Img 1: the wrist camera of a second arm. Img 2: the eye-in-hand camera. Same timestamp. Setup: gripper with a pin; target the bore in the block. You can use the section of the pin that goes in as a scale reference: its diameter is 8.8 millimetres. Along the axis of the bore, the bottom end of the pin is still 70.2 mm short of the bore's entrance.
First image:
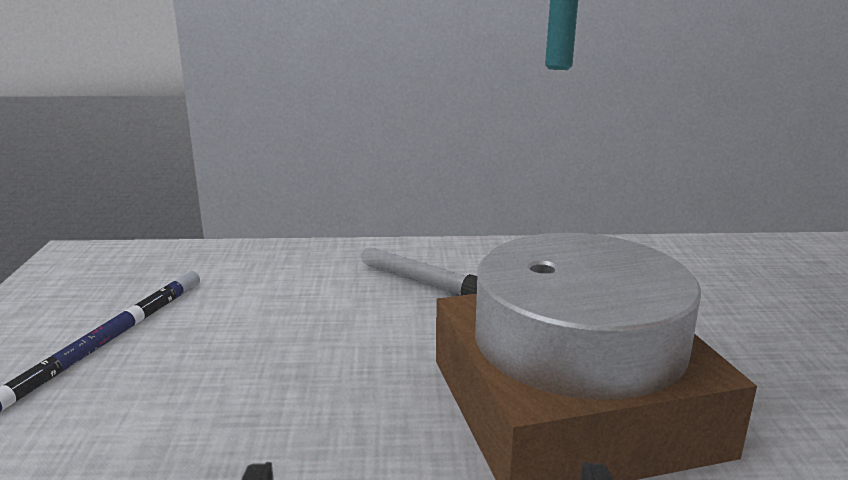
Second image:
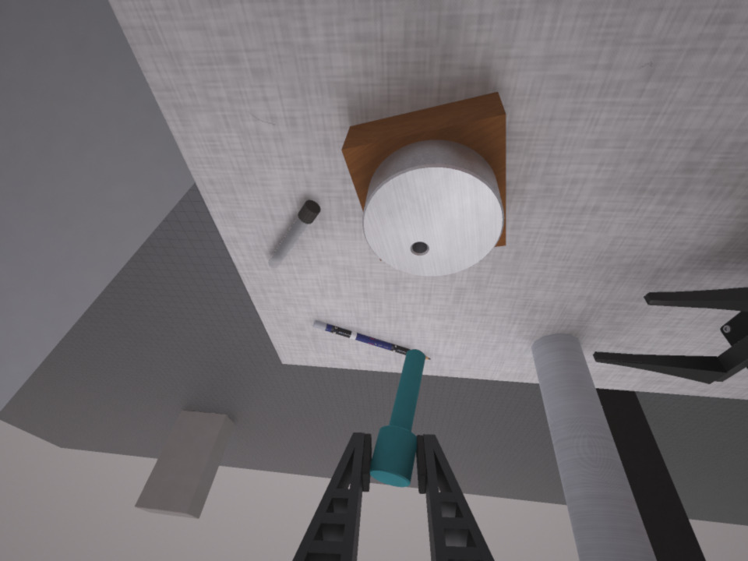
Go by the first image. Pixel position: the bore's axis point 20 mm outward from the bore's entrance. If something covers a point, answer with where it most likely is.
(546, 215)
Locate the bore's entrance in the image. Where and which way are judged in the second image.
(419, 248)
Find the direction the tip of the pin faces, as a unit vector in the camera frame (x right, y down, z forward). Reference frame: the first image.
[-0.04, 0.97, 0.24]
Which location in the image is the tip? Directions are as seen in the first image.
(558, 69)
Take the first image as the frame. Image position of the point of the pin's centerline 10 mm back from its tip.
(560, 37)
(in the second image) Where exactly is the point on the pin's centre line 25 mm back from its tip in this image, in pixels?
(405, 404)
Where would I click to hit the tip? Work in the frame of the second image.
(416, 353)
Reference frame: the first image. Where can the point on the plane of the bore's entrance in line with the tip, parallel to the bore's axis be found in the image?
(543, 267)
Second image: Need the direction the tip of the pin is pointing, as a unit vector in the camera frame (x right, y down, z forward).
[0.26, -0.68, 0.68]
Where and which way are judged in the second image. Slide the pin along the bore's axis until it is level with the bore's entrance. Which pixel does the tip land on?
(419, 248)
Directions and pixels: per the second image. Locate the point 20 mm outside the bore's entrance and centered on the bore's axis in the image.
(419, 273)
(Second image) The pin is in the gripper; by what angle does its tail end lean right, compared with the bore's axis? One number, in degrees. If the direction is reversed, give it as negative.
-9
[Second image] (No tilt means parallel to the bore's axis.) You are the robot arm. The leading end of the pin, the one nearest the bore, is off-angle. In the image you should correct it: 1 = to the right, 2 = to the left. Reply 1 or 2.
2
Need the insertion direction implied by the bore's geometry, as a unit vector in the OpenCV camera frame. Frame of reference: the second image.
[0.11, -0.73, 0.67]
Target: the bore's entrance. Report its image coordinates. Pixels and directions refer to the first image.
(542, 267)
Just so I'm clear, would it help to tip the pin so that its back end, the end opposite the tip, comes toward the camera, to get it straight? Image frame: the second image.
No
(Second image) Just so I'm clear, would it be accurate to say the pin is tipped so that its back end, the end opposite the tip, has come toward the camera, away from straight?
Yes
